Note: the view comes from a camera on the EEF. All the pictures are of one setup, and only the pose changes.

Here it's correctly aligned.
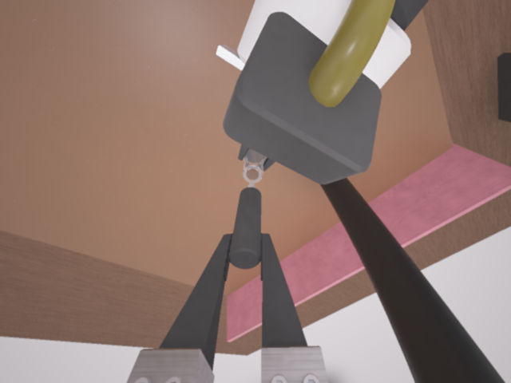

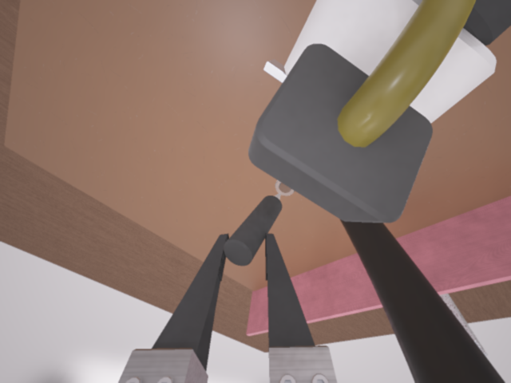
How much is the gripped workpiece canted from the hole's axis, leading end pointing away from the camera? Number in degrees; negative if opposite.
+8
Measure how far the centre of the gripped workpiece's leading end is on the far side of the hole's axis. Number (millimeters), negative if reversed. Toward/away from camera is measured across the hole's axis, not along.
+1.4

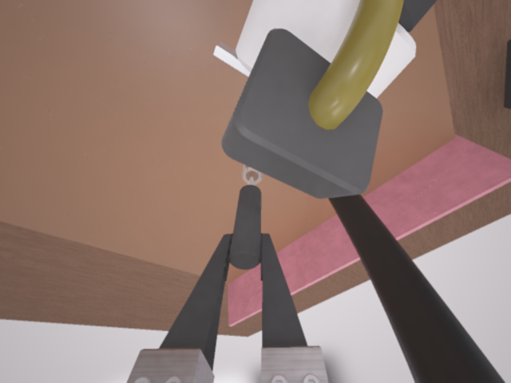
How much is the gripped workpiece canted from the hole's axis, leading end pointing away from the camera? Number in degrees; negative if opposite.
0
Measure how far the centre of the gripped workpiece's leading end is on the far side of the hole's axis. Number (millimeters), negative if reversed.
-5.4

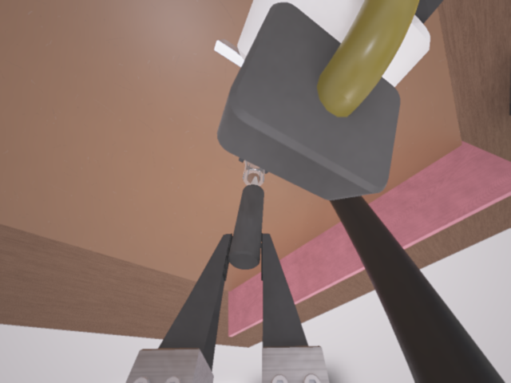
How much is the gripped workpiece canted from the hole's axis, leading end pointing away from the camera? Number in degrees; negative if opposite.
-3
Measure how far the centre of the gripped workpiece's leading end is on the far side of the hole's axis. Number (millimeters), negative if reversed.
-2.9

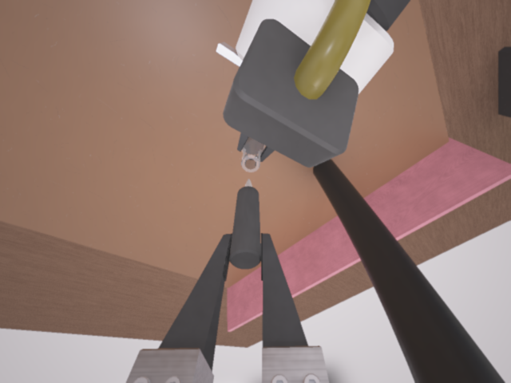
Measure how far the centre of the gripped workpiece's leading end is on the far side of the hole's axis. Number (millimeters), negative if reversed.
0.0

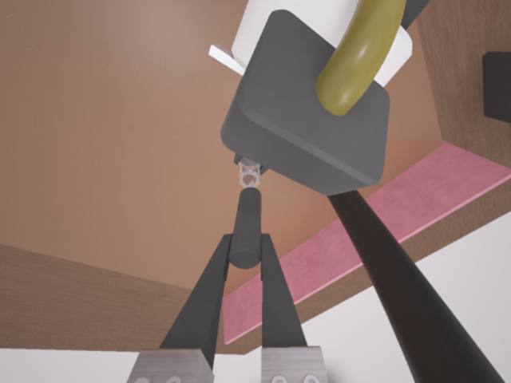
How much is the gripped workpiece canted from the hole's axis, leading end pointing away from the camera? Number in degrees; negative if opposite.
0
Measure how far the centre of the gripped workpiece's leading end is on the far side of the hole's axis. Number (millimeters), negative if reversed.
-0.7

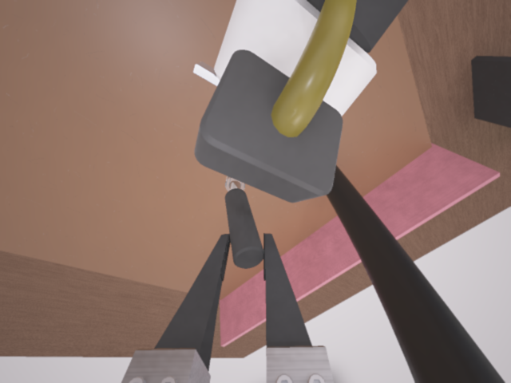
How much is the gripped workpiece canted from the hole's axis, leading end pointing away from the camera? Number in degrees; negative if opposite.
+3
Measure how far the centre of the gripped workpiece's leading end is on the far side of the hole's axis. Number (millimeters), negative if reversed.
-9.2
